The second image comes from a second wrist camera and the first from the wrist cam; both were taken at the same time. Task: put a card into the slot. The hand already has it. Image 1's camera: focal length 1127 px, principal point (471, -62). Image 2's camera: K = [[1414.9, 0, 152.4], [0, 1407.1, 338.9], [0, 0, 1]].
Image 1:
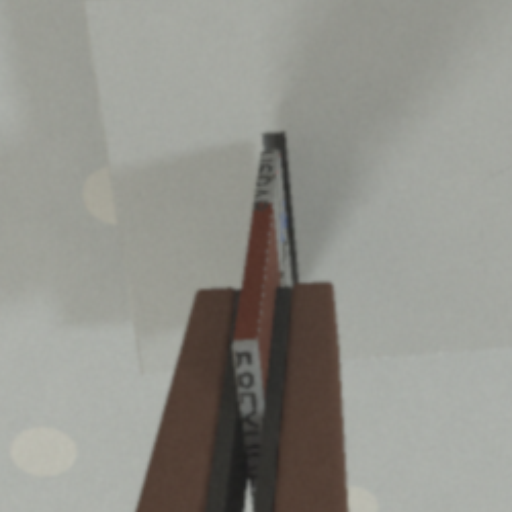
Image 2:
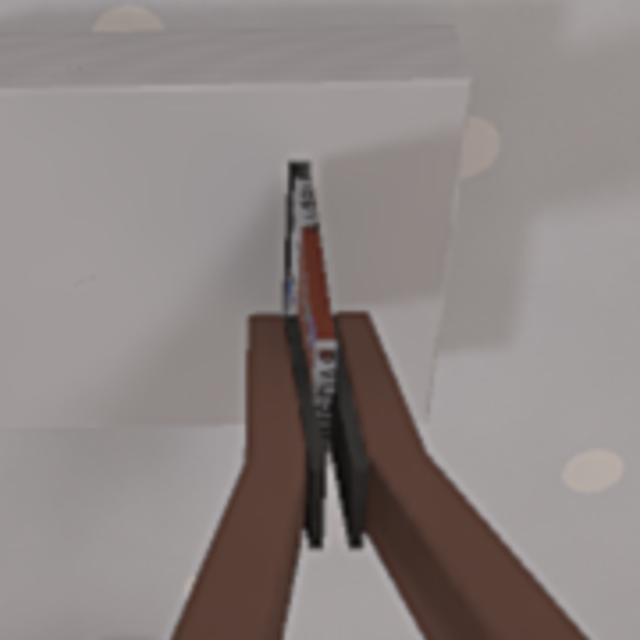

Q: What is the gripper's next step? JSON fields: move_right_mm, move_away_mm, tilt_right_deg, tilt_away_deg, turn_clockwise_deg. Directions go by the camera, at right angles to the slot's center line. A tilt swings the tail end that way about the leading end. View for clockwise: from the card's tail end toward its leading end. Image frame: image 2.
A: {"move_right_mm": -0.2, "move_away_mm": 0.0, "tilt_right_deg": 0, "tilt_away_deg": 0, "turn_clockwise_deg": 0}
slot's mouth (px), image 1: (281, 219)
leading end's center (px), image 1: (278, 236)
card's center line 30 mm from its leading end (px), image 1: (257, 433)
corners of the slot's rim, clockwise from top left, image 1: (261, 132), (285, 131), (300, 301), (278, 302)
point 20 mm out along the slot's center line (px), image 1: (269, 335)
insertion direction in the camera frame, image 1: [-0.09, -0.37, 0.92]
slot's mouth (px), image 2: (296, 244)
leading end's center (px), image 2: (299, 259)
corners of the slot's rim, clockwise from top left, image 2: (288, 161), (311, 160), (303, 321), (281, 321)
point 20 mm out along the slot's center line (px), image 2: (308, 344)
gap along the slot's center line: 3.2 mm
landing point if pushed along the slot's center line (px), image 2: (297, 244)
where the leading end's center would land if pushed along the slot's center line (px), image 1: (280, 220)
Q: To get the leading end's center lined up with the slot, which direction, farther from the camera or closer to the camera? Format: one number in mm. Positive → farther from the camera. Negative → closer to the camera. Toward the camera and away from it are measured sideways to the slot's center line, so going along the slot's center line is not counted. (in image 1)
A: -0.1
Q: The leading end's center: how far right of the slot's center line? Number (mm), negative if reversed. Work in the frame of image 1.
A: -0.2
